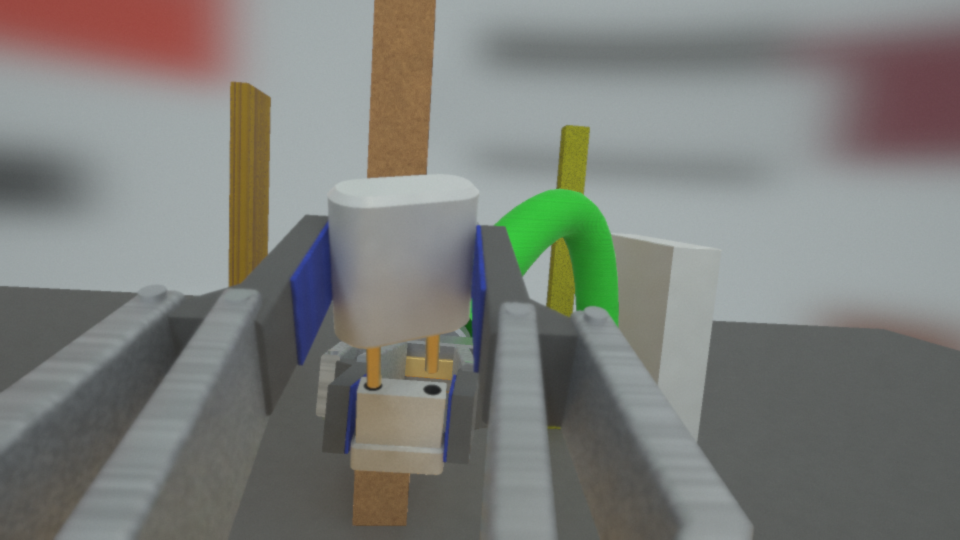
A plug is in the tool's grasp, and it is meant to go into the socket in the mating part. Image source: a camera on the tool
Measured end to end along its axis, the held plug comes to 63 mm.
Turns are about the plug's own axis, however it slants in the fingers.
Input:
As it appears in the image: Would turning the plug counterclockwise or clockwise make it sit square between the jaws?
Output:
clockwise

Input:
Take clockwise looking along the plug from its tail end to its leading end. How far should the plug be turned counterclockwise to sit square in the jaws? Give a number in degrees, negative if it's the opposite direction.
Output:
-25.4

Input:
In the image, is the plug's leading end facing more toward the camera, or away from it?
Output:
away

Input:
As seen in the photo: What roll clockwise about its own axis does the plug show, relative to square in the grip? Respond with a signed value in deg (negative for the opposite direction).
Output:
-25.4
